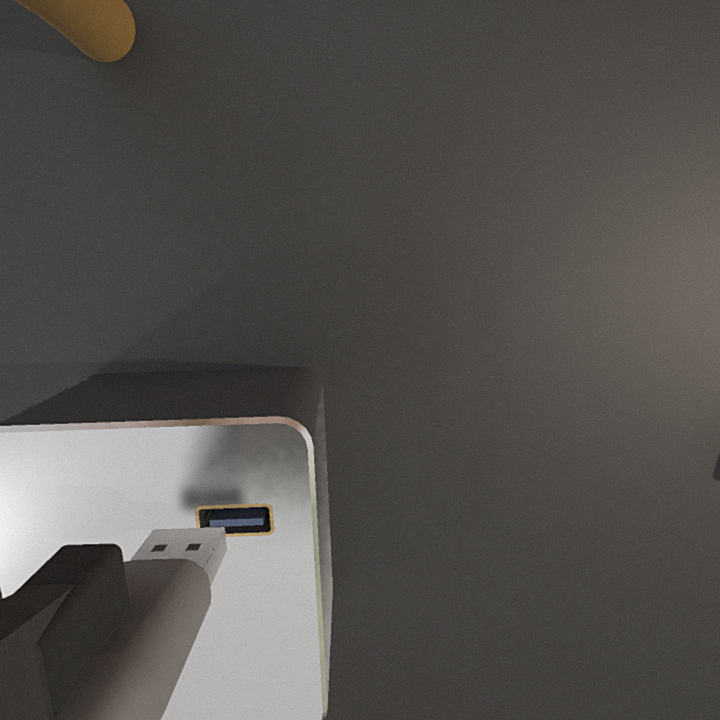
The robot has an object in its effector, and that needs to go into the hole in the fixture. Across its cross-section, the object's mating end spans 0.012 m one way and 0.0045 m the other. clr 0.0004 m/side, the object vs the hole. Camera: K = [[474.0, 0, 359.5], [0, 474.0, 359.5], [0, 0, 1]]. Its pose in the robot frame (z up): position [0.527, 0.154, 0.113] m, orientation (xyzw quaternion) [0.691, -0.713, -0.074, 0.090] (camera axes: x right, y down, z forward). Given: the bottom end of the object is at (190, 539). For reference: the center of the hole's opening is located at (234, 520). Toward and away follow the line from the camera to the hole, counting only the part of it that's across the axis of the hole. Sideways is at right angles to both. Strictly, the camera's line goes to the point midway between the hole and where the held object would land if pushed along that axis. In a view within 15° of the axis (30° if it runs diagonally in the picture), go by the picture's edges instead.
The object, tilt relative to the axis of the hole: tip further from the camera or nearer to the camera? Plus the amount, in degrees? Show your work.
If it were straight, the object would be seen about 37° from end-on
It's seen about 37° from end-on
Its back end leans 37 - 37 = 0°
Final answer: 0 deg

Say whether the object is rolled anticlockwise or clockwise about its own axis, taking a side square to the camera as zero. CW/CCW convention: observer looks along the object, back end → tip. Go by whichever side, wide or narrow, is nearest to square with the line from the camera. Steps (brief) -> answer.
Across its tip, its midline runs from (154, 540) to (226, 538)
Square to the camera, that would run from (158, 522) to (222, 556)
So it's rolled about 33° anticlockwise
Final answer: Anticlockwise

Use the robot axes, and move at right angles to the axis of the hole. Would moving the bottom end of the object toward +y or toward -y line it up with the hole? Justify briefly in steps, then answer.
Move to the right ≈ 5.5 mm, along [-0.47, -0.88, 0.00]
Move further from the camera ≈ -2.1 mm, along [-0.88, 0.47, 0.00]
y: 5.5 × -0.88 + -2.1 × 0.47 = -5.8 mm
Final answer: -y

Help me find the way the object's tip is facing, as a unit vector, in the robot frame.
[-0.03, -0.02, -1.00]

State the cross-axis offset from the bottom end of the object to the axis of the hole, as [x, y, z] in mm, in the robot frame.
[-0.7, -5.9, 0.0]

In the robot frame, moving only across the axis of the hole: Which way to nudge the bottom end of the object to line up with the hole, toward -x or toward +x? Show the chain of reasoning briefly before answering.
Move to the right ≈ 5.5 mm, along [-0.47, -0.88, 0.00]
Move further from the camera ≈ -2.1 mm, along [-0.88, 0.47, 0.00]
x: 5.5 × -0.47 + -2.1 × -0.88 = -0.7 mm
Final answer: -x

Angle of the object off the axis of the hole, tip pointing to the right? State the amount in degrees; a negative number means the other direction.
2

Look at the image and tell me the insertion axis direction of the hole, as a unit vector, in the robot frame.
[0.00, 0.00, -1.00]
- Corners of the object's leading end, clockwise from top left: (152, 528), (225, 526), (227, 550), (156, 552)
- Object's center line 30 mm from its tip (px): (92, 703)
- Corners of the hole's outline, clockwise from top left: (198, 509), (269, 506), (271, 532), (201, 534)
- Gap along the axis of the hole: 6.4 mm
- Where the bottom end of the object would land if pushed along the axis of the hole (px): (201, 518)
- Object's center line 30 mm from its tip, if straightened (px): (98, 710)
